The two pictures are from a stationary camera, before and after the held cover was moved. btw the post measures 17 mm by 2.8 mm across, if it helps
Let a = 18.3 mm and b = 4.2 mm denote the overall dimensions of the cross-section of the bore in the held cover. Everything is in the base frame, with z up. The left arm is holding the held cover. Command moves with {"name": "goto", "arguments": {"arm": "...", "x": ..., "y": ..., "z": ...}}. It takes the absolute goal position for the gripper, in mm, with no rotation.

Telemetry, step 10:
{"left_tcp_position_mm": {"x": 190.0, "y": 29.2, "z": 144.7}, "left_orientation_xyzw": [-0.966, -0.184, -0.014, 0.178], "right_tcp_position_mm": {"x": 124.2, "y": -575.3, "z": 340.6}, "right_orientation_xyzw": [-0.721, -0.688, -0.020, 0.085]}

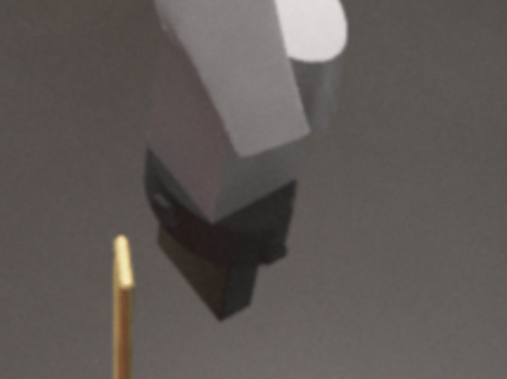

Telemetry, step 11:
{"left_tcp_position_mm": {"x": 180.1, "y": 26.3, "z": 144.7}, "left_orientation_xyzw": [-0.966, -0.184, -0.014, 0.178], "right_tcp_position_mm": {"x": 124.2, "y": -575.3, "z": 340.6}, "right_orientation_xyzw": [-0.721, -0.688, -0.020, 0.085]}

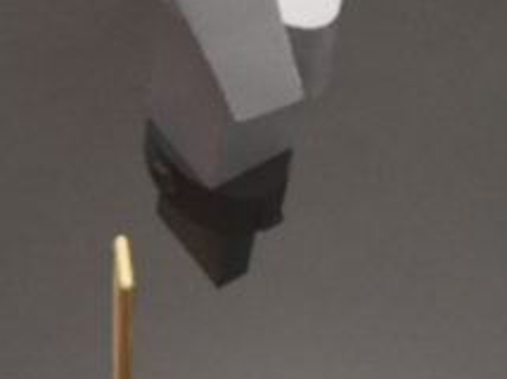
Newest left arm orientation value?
[-0.966, -0.184, -0.014, 0.178]

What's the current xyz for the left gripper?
{"x": 180.1, "y": 26.3, "z": 144.7}

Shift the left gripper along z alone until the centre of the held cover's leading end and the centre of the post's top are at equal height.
{"name": "goto", "arguments": {"arm": "left", "x": 180.1, "y": 26.3, "z": 140.8}}

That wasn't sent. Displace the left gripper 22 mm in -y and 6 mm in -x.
{"name": "goto", "arguments": {"arm": "left", "x": 174.1, "y": 4.3, "z": 144.7}}
